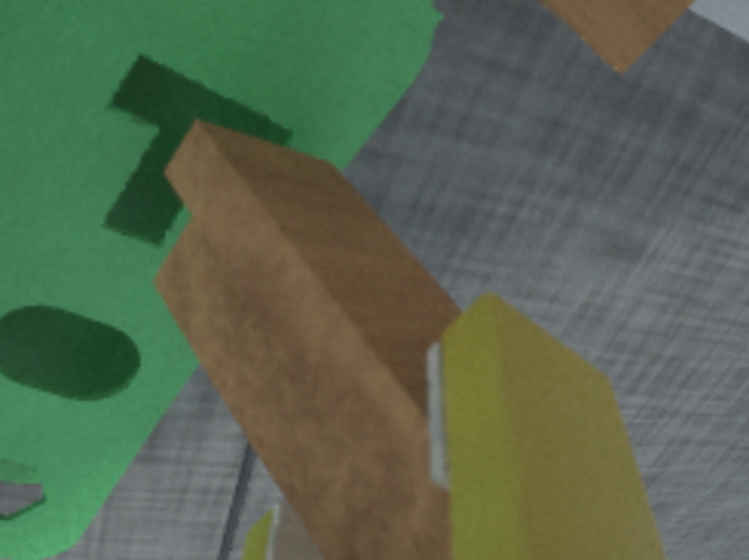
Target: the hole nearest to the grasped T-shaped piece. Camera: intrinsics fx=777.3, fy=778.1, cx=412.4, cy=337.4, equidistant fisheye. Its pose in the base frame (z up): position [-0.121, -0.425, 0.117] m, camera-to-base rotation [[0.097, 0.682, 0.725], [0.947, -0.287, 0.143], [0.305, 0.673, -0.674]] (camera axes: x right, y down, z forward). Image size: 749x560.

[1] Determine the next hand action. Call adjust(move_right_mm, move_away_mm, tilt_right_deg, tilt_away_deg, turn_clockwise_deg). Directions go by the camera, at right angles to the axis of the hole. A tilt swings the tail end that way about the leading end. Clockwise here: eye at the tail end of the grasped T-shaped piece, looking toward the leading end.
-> adjust(-5.2, -4.0, -18, -11, 0)

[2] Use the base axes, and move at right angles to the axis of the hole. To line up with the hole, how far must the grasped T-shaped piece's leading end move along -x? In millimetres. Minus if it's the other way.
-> 5

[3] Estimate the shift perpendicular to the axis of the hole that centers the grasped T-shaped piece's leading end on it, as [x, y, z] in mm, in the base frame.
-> [-4.7, -4.6, 0.0]

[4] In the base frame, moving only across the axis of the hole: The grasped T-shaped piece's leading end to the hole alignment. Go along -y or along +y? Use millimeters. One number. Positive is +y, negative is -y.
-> -5

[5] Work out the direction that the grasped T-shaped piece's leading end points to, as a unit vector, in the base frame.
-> [-0.23, -0.28, -0.93]
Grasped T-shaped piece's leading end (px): (220, 216)
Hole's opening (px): (174, 168)
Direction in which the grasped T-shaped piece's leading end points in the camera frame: [-0.57, -0.70, 0.43]
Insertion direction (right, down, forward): [-0.31, -0.67, 0.67]
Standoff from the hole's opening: 8 mm
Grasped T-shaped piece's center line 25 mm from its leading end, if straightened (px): (248, 343)
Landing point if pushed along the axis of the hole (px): (214, 186)
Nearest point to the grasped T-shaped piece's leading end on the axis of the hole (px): (177, 198)
